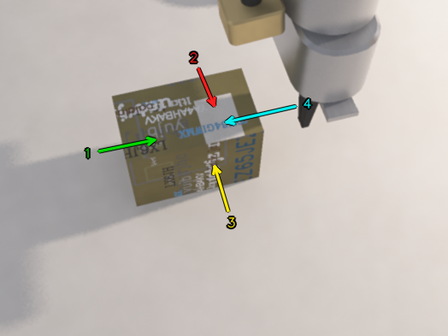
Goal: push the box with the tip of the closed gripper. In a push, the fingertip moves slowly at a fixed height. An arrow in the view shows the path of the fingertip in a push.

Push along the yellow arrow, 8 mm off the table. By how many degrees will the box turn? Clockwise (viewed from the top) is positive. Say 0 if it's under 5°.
-19
